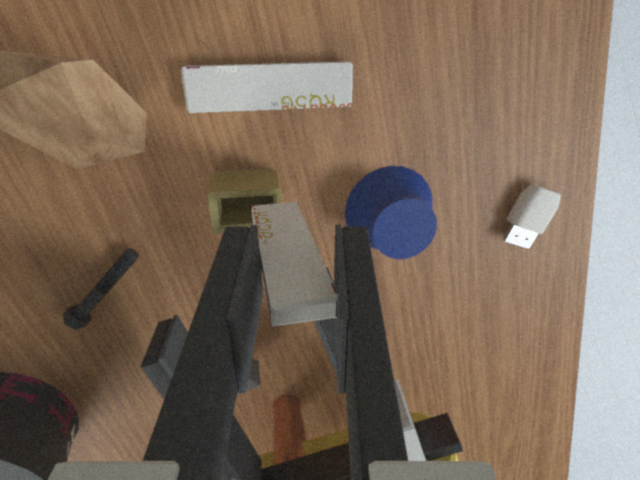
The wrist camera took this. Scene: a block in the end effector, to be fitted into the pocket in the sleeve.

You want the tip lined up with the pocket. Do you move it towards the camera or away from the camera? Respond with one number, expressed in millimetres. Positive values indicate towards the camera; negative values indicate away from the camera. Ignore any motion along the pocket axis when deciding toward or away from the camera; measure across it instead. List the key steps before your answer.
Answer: Tip at (274, 210), pocket at (246, 211)
Gap along the axis ≈ 6.7 mm
Pushed straight in, it lands at (273, 203)
Its miss has a component of 5.9 px towards the camera
Scale that way ≈ 2.53 px/mm
Offset = 5.9 / 2.53 = 2.3 mm
Answer: -2.3

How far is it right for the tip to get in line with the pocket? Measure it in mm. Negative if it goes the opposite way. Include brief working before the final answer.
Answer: Tip at (274, 210), pocket at (246, 211)
Gap along the axis ≈ 6.7 mm
Pushed straight in, it lands at (273, 203)
Its miss has a component of 27.4 px right
Scale that way ≈ 2.74 px/mm
Offset = 27.4 / 2.74 = 10.0 mm
Answer: -10.0

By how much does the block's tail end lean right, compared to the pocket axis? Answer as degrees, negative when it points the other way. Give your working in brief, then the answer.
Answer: Tip at (274, 210)
50 mm back along its center line: (297, 285)
If it were straight, that would be at (286, 286)
The difference has a component of 11.4 px right
At about 3.97 px/mm, that's 11.4 / 3.97 = 2.9 mm
Its tail end leans asin(2.9 / 50) = 3° that way, so its tip points left
Answer: 3

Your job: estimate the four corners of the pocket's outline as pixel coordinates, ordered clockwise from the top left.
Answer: (216, 199), (273, 196), (275, 222), (219, 226)

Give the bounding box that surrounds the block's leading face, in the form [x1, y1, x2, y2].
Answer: [254, 203, 294, 217]

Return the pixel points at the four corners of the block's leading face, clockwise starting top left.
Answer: (254, 207), (293, 203), (294, 214), (255, 217)

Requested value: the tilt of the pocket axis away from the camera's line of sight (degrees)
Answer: 22°

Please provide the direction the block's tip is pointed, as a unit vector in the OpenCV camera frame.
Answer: [-0.21, -0.44, 0.88]

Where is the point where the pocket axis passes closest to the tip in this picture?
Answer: (246, 218)

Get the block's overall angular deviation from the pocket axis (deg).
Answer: 3°
